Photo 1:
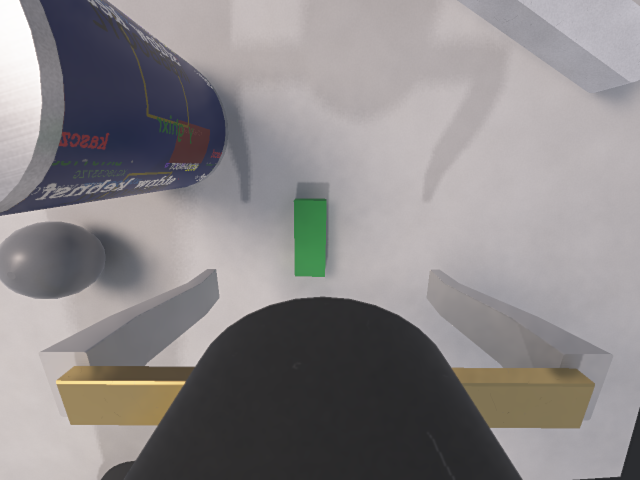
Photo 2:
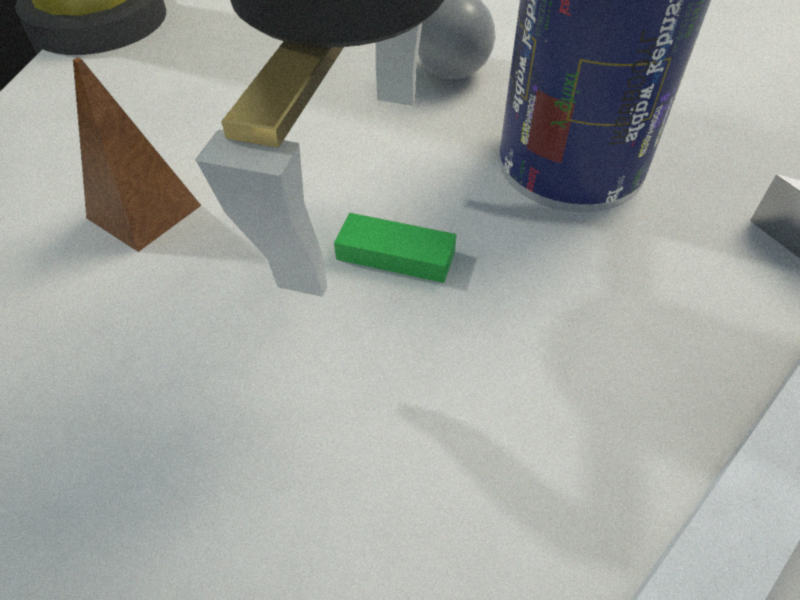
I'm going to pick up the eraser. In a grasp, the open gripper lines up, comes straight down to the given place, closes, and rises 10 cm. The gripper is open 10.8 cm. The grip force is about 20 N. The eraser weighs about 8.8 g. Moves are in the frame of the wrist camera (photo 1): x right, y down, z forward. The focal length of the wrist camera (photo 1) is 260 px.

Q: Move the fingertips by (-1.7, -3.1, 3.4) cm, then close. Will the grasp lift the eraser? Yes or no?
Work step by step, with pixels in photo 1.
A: Open fingertips: (212, 226) and (380, 226)
Their height above the table: 0.6 cm
Way in: clear.
The fingers overlap it by 0.5 cm from their tips.
Width at the pads: 2.1 cm
Once gripped, the pads press on it head-on.
Weight: about 8.8 g
Center of mass: (310, 237), 0.8 cm horizontally from the middle of where it's gripped
The pads can hold that.
Answer: Yes

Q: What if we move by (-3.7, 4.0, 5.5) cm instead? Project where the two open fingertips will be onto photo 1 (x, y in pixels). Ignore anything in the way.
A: (196, 326) and (344, 326)

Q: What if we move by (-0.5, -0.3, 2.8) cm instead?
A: (228, 270) and (401, 270)
